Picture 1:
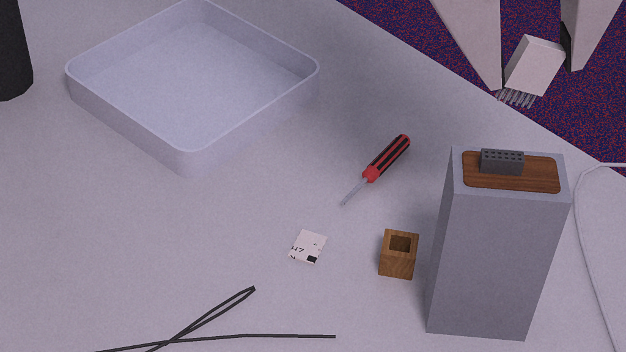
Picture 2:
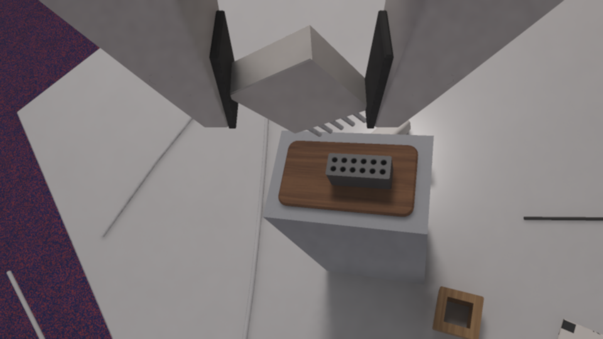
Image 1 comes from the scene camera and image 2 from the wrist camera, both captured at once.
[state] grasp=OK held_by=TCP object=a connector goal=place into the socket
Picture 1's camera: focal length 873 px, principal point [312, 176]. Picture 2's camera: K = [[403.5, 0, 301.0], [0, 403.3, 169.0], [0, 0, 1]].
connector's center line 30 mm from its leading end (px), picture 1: [541, 52]
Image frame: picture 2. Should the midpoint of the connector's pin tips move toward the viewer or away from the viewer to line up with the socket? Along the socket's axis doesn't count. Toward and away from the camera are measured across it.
away
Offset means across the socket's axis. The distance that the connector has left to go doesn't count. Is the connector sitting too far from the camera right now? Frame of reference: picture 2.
No
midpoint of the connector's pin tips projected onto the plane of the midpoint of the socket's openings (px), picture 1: [499, 153]
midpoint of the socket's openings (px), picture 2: [358, 165]
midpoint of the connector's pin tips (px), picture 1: [511, 102]
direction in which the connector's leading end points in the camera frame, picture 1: [-0.35, 0.76, 0.55]
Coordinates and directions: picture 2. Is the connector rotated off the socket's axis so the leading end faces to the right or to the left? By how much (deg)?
right, 20.0 deg
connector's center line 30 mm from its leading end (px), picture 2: [281, 73]
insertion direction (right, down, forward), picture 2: [0.26, 0.39, 0.88]
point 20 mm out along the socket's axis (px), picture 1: [510, 126]
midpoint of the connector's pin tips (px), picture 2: [346, 120]
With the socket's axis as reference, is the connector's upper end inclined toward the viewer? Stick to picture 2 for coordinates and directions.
yes
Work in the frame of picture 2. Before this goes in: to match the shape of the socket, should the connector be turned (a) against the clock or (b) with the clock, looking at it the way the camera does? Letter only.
b
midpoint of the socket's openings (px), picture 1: [502, 155]
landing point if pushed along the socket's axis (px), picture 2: [362, 169]
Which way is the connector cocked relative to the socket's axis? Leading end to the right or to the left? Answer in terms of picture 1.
left
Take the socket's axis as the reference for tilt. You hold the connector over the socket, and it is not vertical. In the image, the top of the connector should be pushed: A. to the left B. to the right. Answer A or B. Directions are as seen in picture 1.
A
